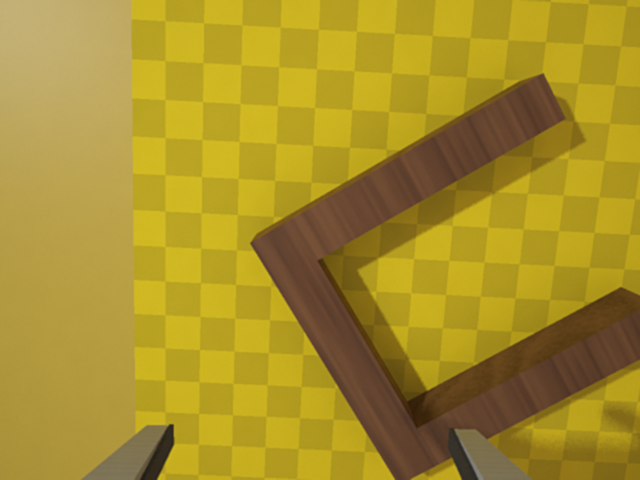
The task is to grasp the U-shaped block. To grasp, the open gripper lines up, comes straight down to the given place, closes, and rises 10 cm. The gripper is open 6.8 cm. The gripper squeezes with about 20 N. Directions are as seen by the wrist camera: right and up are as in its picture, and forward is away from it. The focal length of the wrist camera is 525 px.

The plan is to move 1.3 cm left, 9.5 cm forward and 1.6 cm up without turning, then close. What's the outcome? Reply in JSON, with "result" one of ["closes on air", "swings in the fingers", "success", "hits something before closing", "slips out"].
{"result": "closes on air"}

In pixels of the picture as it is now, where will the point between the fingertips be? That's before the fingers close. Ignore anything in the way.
(284, 316)

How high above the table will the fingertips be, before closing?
3.2 cm
